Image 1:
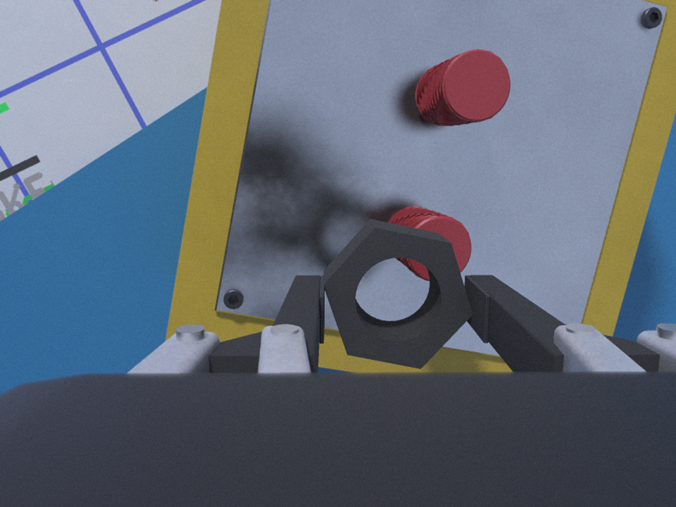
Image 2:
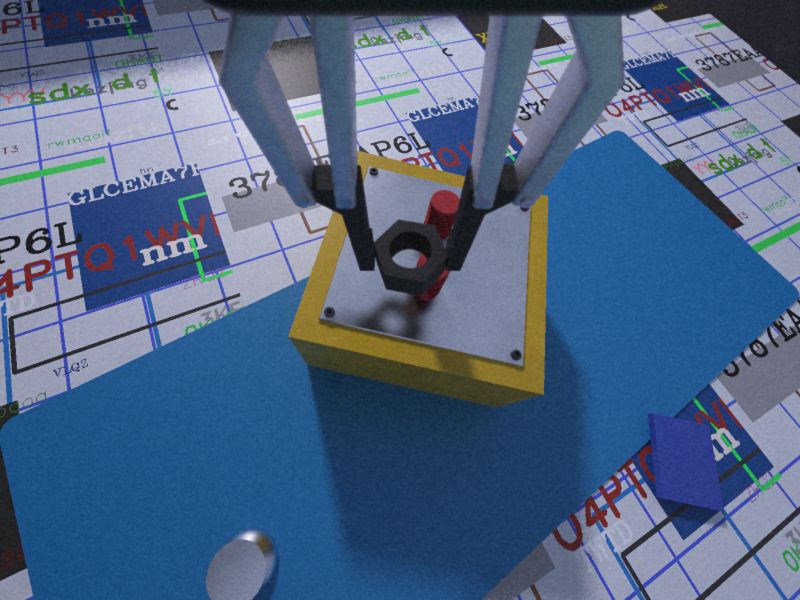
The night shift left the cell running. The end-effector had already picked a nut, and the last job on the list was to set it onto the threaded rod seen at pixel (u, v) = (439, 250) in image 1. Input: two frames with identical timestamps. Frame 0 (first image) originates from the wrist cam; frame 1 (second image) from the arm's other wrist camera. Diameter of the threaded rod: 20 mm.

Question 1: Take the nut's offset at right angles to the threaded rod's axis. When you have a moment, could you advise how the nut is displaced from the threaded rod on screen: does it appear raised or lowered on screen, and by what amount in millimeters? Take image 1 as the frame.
Lowered, 7 mm
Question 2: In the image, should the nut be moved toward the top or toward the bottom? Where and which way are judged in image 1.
Top
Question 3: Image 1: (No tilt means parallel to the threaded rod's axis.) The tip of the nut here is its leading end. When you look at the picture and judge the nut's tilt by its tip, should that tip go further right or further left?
The tip should go further left.
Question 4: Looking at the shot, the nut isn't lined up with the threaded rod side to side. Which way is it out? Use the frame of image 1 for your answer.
Left
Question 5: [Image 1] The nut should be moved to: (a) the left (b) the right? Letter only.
b
